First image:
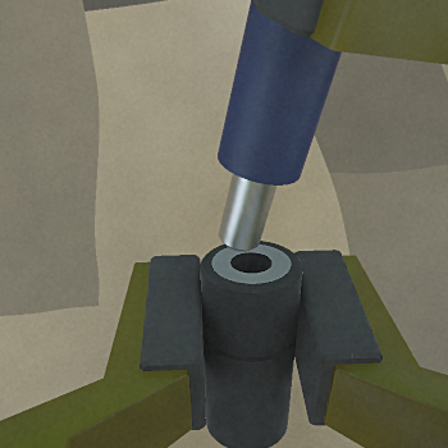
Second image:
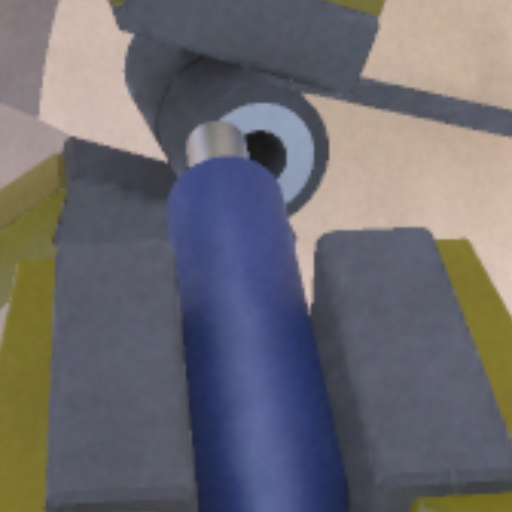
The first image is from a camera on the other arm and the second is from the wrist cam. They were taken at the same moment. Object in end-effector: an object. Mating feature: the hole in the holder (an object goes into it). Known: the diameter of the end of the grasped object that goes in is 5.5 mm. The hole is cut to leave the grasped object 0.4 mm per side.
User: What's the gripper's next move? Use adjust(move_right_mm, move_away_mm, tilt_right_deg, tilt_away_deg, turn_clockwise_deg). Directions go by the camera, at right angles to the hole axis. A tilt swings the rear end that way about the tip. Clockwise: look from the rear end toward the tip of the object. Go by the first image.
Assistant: adjust(2.0, 7.4, -13, 4, 0)
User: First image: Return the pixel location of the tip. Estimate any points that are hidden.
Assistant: (237,243)
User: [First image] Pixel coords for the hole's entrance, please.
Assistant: (251,262)
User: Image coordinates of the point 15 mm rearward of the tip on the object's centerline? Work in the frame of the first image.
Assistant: (268,131)
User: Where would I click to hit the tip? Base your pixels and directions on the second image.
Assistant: (215,142)
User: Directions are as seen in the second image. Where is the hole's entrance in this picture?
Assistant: (256,160)
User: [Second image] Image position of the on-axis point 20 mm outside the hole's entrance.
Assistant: (317,240)
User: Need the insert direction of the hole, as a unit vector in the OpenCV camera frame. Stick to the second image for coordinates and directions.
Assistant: [-0.20, -0.49, 0.85]
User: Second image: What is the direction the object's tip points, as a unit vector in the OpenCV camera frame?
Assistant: [-0.05, -0.64, 0.77]
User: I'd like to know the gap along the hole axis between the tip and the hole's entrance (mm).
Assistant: 7.2 mm
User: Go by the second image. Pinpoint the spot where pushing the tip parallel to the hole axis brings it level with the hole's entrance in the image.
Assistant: (198,118)
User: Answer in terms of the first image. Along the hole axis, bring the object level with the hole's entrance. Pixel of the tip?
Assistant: (237,289)
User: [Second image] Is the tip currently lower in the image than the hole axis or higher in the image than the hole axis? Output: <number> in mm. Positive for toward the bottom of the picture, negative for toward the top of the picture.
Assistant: -4.8
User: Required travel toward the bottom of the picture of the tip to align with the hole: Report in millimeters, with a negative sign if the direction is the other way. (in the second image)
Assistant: 4.8
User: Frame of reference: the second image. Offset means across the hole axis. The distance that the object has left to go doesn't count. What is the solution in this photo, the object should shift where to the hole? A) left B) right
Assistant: B
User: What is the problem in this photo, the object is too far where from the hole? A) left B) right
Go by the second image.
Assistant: A
